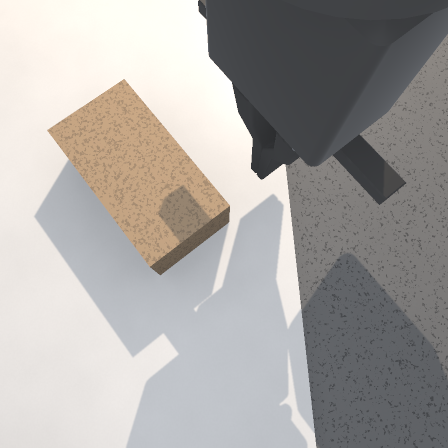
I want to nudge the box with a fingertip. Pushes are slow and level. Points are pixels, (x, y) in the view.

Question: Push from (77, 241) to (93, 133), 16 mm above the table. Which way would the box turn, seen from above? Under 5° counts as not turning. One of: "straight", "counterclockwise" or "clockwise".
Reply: clockwise
